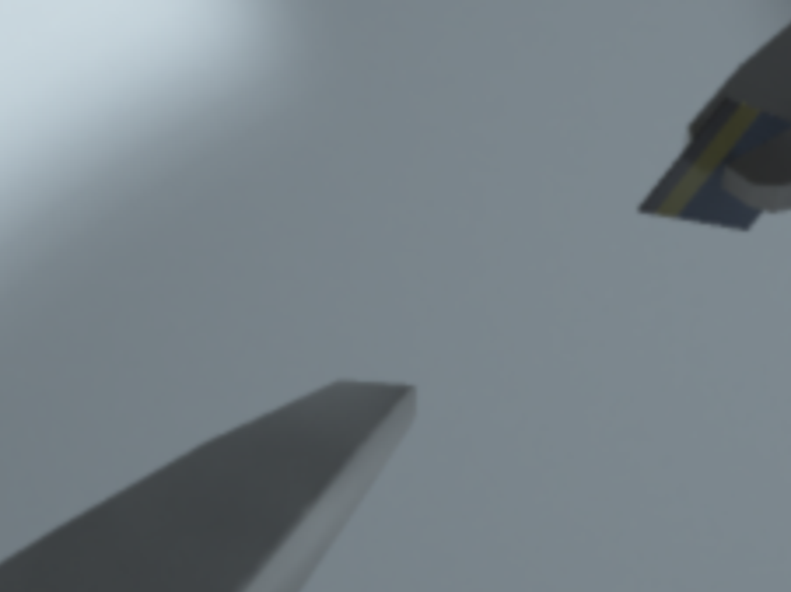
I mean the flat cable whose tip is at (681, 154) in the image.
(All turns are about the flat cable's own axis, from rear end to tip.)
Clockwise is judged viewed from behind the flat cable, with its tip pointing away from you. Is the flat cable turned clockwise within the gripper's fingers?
No
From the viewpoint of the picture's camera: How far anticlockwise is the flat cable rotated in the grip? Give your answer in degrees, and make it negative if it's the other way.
-9.1
